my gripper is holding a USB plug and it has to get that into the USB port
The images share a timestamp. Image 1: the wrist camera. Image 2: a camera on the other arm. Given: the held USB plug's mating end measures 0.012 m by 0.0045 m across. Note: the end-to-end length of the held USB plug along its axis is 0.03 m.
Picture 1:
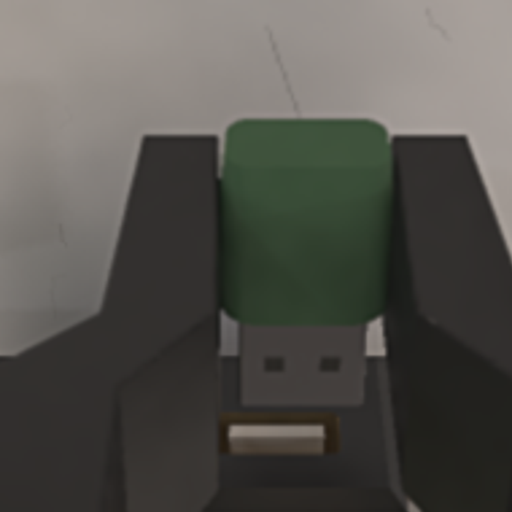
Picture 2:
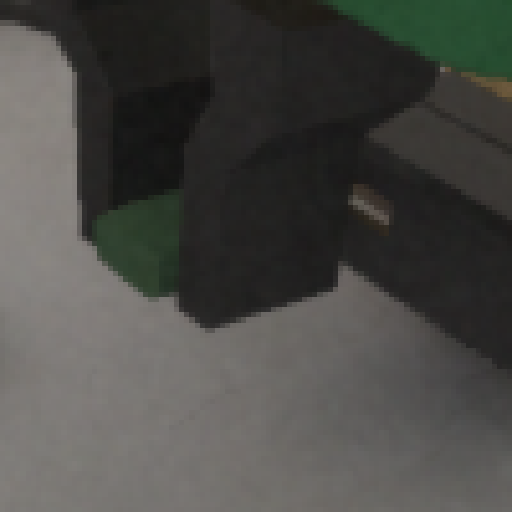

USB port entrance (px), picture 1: (277, 432)
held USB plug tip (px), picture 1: (300, 389)
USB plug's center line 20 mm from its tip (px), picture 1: (304, 232)
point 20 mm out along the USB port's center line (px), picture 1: (279, 284)
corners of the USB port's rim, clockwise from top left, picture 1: (214, 412), (338, 412), (341, 453), (213, 453)
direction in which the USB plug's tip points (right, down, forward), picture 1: [0.00, 0.85, 0.52]
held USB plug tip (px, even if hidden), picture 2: (311, 202)
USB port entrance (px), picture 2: (360, 202)
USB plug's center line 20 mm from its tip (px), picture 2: (191, 237)
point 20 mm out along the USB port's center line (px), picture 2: (244, 237)
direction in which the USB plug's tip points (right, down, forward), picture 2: [0.79, -0.30, 0.53]
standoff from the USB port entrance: 7.0 mm
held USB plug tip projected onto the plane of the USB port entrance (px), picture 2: (351, 190)
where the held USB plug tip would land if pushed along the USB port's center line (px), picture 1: (298, 439)
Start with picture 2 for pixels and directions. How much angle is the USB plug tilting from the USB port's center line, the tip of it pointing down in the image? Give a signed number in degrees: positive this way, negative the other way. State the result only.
0.0
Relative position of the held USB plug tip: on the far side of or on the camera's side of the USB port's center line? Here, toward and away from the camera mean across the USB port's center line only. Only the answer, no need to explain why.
far side
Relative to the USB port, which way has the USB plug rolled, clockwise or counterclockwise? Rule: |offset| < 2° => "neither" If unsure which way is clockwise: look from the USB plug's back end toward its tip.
neither
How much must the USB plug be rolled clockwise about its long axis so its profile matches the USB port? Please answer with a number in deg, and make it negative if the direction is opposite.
0.0
